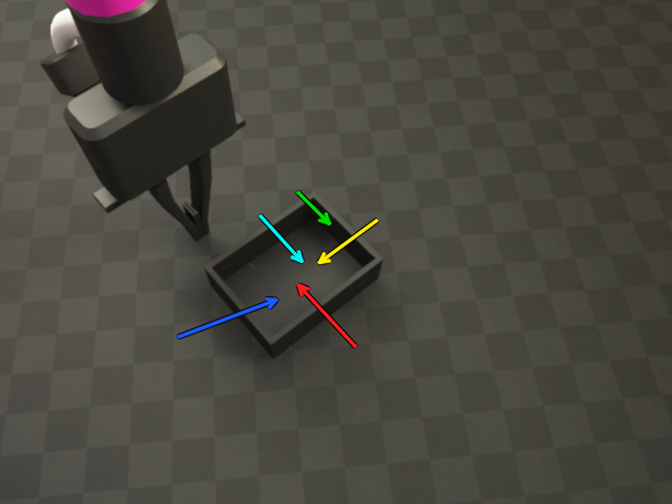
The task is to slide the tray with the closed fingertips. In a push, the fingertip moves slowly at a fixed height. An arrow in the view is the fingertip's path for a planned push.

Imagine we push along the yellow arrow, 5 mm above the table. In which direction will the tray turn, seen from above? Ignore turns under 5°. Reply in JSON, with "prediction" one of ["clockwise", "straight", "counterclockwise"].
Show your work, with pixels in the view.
The push goes from (376, 220) to (319, 262).
In the view, it goes mostly left.
The center of mass is at (294, 275).
The push's line passes through the center of mass.
Pushing left, through the center of mass, slides it with almost no turn.
Answer: {"prediction": "straight"}
